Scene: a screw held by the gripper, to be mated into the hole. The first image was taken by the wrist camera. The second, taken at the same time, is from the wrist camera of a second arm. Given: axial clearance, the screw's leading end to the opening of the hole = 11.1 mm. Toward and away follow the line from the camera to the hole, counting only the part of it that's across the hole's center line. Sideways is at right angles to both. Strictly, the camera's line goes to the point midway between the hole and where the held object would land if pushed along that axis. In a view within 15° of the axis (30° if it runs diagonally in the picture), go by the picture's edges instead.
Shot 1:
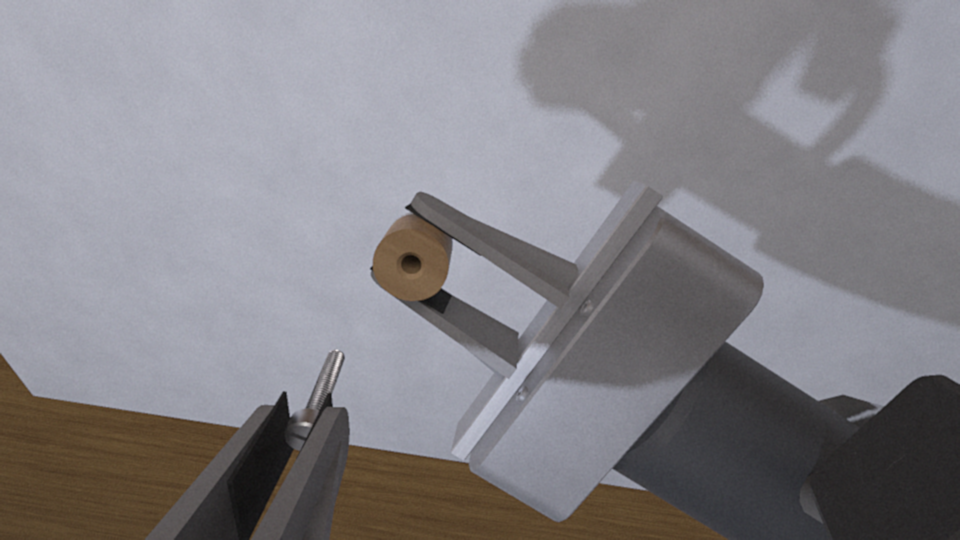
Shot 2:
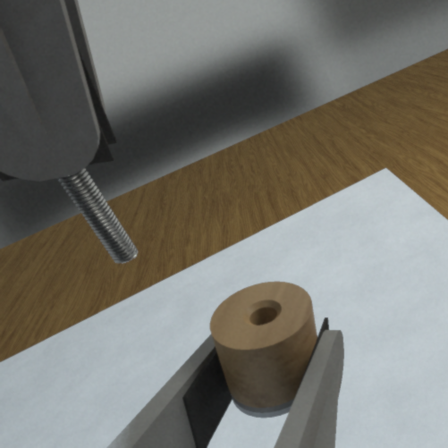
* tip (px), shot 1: (336, 356)
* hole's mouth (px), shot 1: (410, 265)
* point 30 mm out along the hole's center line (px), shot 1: (393, 309)
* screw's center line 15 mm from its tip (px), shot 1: (322, 393)
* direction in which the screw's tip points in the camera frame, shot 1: [-0.01, -0.48, 0.88]
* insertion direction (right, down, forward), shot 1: [0.00, -0.34, 0.94]
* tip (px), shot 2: (126, 256)
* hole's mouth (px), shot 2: (262, 312)
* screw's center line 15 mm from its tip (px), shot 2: (90, 201)
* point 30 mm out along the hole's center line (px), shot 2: (235, 195)
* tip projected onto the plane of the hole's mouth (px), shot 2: (142, 294)
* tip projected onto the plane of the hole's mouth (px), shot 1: (346, 337)
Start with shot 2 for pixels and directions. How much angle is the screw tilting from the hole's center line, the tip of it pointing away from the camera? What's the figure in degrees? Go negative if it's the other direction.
0
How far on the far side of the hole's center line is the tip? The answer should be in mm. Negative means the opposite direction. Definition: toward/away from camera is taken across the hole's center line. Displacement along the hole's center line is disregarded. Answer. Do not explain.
21.7
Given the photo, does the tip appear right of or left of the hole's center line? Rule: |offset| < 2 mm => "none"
left
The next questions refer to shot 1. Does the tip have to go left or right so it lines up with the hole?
right
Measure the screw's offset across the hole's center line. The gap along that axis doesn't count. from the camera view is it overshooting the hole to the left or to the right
to the left
